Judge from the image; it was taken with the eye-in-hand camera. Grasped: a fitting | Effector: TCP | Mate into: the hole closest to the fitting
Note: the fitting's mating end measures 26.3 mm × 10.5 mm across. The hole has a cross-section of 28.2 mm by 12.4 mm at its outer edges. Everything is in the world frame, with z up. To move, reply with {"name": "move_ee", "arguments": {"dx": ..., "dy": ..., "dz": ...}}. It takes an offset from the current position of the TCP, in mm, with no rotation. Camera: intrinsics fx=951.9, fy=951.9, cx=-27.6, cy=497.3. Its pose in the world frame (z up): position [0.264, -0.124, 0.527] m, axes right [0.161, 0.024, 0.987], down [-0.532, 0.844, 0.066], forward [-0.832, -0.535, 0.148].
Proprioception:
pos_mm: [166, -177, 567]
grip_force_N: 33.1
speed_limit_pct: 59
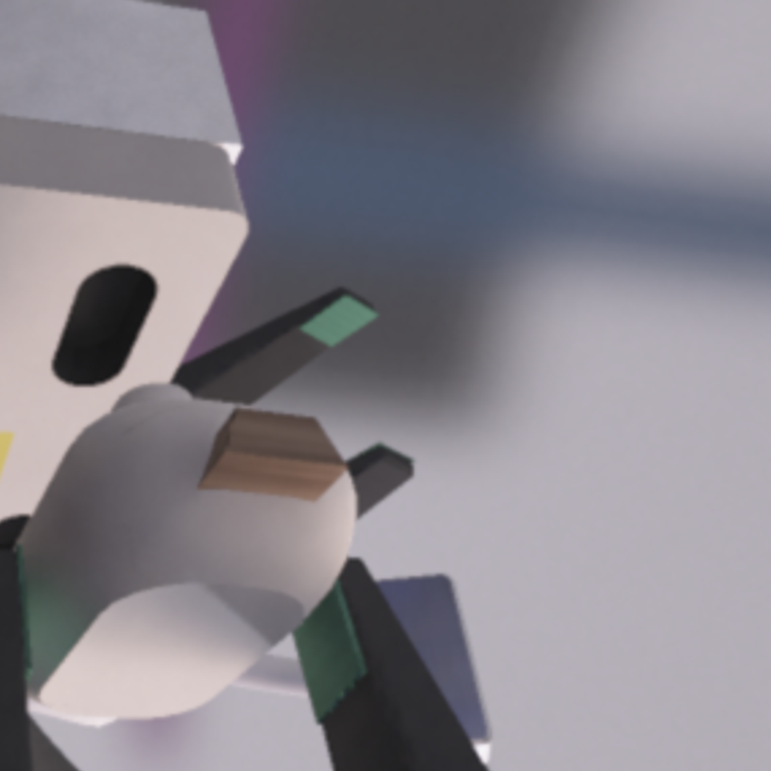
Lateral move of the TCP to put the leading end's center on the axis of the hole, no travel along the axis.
{"name": "move_ee", "arguments": {"dx": -7, "dy": 0, "dz": 1}}
